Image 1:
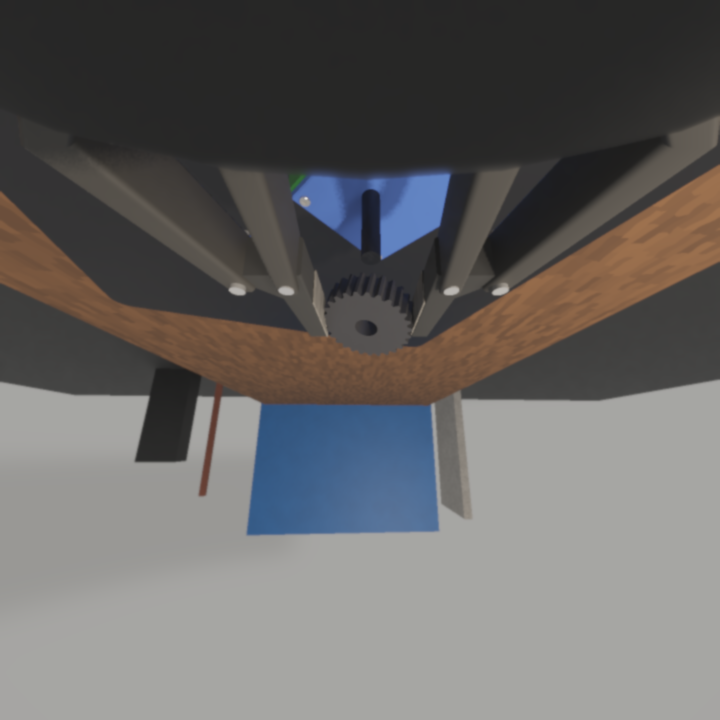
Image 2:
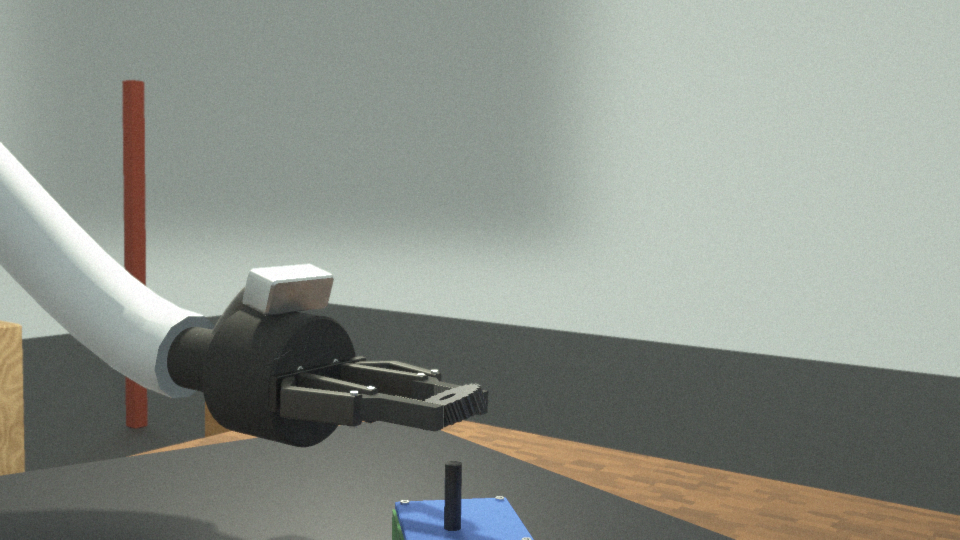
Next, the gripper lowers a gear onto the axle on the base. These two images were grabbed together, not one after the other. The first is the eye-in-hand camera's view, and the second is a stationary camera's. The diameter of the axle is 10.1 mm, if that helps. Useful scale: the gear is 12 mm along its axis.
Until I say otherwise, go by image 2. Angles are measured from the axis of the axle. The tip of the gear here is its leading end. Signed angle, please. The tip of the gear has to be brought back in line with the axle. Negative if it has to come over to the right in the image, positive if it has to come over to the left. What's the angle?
21°
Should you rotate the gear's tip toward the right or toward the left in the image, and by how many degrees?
Toward the left, 21°
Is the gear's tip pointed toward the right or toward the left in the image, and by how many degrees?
Toward the right, 21°
